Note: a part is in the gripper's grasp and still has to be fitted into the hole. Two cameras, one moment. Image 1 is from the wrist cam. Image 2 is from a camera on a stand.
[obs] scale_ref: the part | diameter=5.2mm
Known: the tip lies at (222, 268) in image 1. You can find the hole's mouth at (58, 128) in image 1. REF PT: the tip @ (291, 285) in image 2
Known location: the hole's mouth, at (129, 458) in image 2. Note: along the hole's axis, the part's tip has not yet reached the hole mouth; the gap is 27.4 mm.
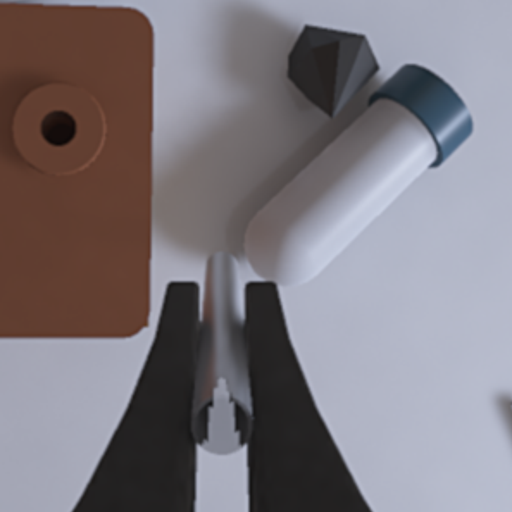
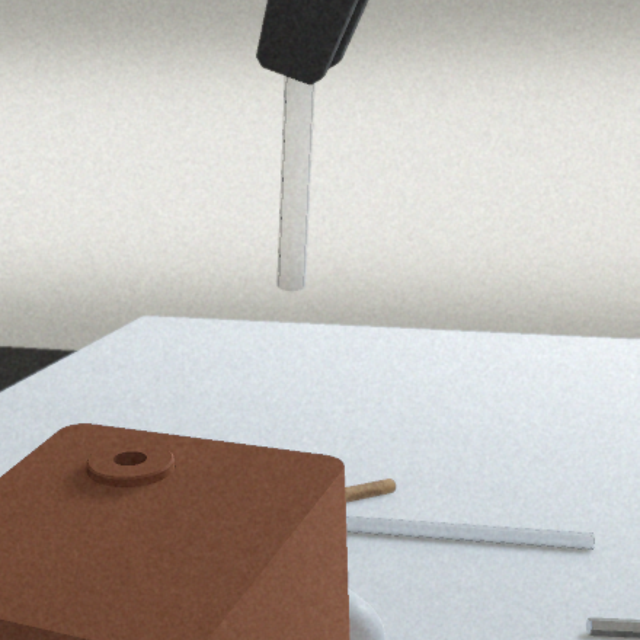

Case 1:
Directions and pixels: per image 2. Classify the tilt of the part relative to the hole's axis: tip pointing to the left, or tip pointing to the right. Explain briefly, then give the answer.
Tip at (291, 285)
30 mm back along its center line: (297, 131)
If it were straight, that would be at (284, 125)
The difference has a component of 11.3 px to the right
At about 5.84 px/mm, that's 11.3 / 5.84 = 1.9 mm
Its tail end leans asin(1.9 / 30) = 4° that way, so its tip points to the left
Final answer: Left

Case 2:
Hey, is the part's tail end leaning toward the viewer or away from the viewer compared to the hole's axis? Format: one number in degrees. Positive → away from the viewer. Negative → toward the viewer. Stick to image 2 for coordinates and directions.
-9

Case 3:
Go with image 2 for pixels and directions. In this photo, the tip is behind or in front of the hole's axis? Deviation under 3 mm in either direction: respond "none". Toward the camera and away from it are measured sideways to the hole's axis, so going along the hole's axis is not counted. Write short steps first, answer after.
Tip at (291, 285), hole at (129, 458)
Gap along the axis ≈ 27.4 mm
Pushed straight in, it lands at (296, 420)
Its miss has a component of 29.8 px away from the viewer
Scale that way ≈ 2.16 px/mm
Offset = 29.8 / 2.16 = 13.8 mm
Final answer: Behind

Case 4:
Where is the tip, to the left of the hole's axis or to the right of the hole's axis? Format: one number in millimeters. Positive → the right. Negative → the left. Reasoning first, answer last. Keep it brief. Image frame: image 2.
Tip at (291, 285), hole at (129, 458)
Gap along the axis ≈ 27.4 mm
Pushed straight in, it lands at (296, 420)
Its miss has a component of 169.2 px to the right
Scale that way ≈ 5.36 px/mm
Offset = 169.2 / 5.36 = 31.6 mm
Final answer: 31.6
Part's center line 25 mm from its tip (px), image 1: (222, 299)
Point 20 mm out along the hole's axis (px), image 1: (55, 118)
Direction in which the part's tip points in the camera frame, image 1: [0.00, -0.09, 1.00]
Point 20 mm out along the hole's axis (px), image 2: (121, 359)
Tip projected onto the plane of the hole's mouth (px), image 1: (204, 262)

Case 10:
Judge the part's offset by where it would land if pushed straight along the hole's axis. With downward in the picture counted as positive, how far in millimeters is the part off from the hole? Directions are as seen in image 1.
+23.3 mm

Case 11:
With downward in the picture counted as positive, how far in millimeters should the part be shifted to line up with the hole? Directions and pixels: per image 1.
-23.3 mm
